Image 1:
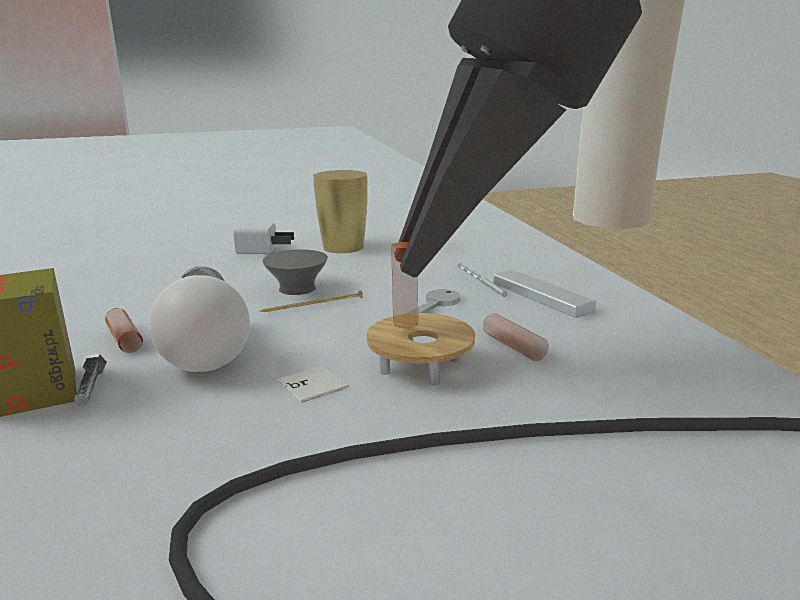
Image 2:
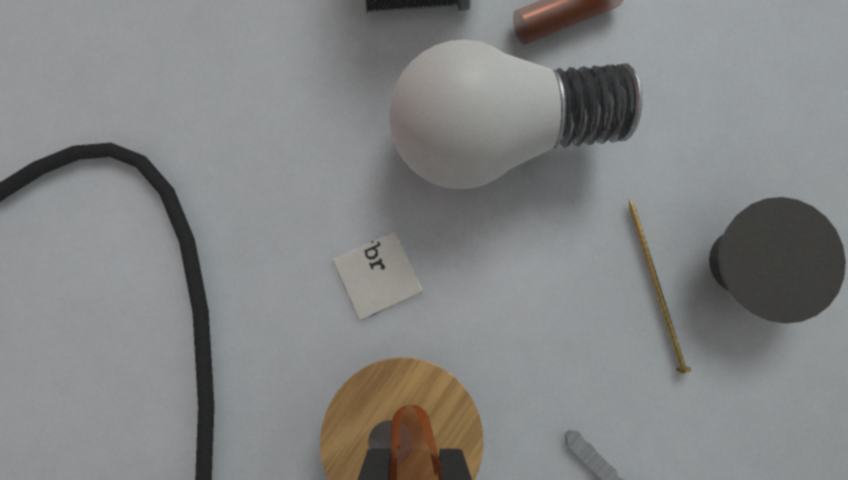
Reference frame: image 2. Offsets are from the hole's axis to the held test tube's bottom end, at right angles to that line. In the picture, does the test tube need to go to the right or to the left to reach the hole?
It needs to go to the left.
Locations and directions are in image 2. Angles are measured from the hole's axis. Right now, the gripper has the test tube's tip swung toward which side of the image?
Left
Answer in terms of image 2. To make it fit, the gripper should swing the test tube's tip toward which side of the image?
Right
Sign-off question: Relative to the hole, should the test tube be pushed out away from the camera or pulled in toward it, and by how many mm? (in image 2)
Out away from the camera, 8.0 mm
